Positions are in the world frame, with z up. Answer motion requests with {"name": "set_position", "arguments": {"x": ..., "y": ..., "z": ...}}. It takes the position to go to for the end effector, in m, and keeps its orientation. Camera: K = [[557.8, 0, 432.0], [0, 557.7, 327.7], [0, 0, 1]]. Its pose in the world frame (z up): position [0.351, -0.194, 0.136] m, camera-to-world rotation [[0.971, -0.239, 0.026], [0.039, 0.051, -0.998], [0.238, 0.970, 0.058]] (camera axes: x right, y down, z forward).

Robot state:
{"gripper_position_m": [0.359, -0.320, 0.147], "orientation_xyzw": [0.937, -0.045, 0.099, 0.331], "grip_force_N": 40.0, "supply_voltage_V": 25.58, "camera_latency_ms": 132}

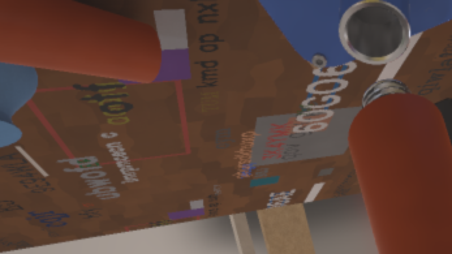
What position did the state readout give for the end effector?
[0.359, -0.320, 0.147]

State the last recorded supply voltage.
25.58 V

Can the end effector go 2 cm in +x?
{"name": "set_position", "arguments": {"x": 0.379, "y": -0.320, "z": 0.147}}

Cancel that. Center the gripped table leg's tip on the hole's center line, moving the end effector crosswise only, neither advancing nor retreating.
{"name": "set_position", "arguments": {"x": 0.357, "y": -0.311, "z": 0.142}}
